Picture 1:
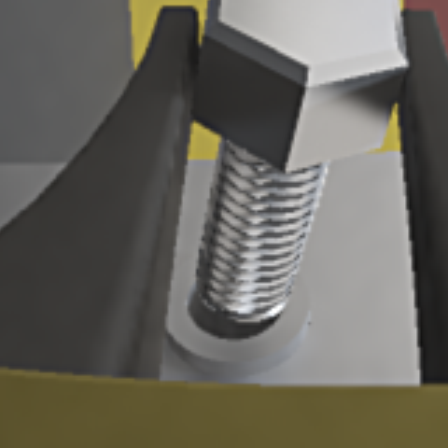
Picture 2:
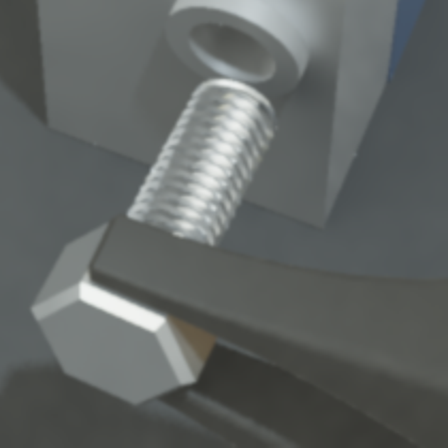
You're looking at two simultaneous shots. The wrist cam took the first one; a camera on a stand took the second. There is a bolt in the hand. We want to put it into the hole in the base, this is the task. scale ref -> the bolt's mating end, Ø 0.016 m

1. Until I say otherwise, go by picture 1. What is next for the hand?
Swing the bolt's rear end 10 deg left, pivoting on its tip. Shift the bolt 1.4 mm left and 5.4 mm to the far side. Then push it straight in.
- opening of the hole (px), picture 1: [234, 301]
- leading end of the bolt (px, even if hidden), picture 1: [242, 284]
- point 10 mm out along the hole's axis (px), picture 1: [233, 264]
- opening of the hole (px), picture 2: [231, 52]
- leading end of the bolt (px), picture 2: [236, 109]
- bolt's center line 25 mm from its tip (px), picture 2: [181, 214]
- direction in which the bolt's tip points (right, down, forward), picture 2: [0.38, -0.63, 0.68]
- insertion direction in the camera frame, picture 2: [0.39, -0.74, 0.55]
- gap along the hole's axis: 11.3 mm
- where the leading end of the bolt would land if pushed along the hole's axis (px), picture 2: [260, 58]
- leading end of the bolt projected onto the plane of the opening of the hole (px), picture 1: [244, 325]
